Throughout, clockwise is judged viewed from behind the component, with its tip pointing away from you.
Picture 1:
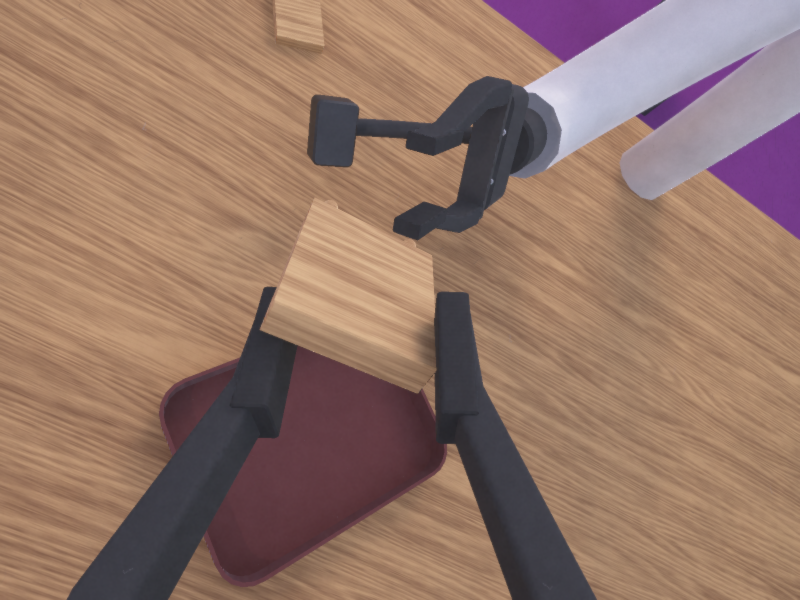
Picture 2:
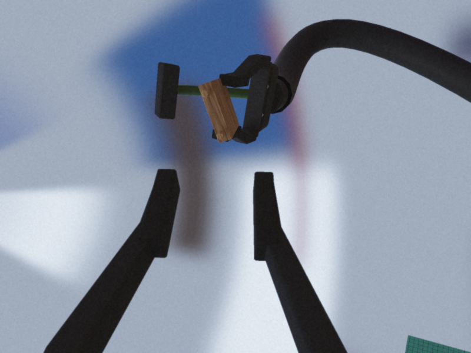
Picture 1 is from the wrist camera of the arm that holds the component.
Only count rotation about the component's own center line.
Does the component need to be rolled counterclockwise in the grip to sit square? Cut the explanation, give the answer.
yes
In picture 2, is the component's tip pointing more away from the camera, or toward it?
toward
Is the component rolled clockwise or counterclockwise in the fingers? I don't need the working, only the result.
clockwise
